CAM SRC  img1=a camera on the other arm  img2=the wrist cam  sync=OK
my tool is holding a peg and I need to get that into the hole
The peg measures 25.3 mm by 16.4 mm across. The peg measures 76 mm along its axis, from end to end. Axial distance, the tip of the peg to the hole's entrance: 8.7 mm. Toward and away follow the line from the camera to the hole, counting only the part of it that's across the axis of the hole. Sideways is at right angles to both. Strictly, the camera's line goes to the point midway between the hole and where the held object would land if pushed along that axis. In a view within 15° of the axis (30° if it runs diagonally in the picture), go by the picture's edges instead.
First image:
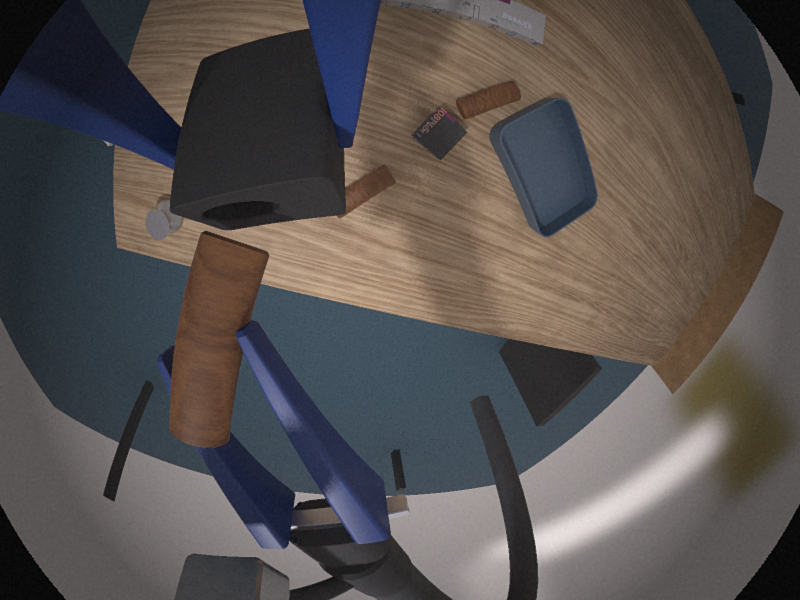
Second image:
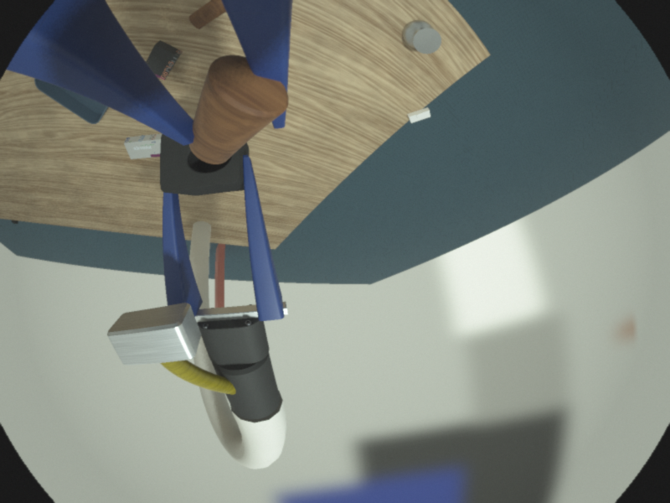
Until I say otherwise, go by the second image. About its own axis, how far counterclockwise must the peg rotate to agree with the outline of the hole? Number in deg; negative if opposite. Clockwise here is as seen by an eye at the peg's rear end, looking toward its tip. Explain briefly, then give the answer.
Across its tip, its midline runs from [192, 139] to [226, 157]
Matched to the hole, that would run from [189, 149] to [228, 147]
So it's rolled about 30° clockwise
=> 30
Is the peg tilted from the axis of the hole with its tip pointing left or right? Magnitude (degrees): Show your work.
Tip at [209, 148]
50 mm back along its center line: [228, 115]
If it were straight, that would be at [174, 117]
The difference has a component of 51.6 px right
At about 2.62 px/mm, that's 51.6 / 2.62 = 19.7 mm
Its rear end leans asin(19.7 / 50) = 23° that way, so its tip points left
=> left, 23 degrees
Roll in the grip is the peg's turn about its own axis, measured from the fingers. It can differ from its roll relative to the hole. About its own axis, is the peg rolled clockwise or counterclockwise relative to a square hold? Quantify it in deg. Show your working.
Across its tip, its midline runs from [192, 139] to [226, 157]
Square in the fingers, that would run from [189, 149] to [228, 147]
So it's rolled about 31° clockwise
=> clockwise, 31 degrees
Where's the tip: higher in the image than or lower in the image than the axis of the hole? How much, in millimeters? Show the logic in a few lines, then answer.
Tip at [209, 148], hole at [208, 156]
Gap along the axis ≈ 8.7 mm
Pushed straight in, it lands at [213, 151]
Its miss has a component of 4.2 px up in the image
Scale that way ≈ 1.64 px/mm
Offset = 4.2 / 1.64 = 2.6 mm
=> higher, 2.6 mm
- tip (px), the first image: [236, 240]
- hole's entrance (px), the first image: [240, 212]
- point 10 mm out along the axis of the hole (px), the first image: [240, 242]
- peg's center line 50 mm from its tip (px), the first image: [204, 379]
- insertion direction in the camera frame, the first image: [-0.07, -0.99, -0.07]
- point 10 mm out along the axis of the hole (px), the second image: [203, 152]
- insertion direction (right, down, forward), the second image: [-0.25, -0.19, 0.95]
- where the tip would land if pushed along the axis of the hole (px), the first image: [236, 215]
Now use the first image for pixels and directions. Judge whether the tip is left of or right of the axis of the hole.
left
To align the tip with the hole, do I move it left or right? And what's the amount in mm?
right, 1.2 mm
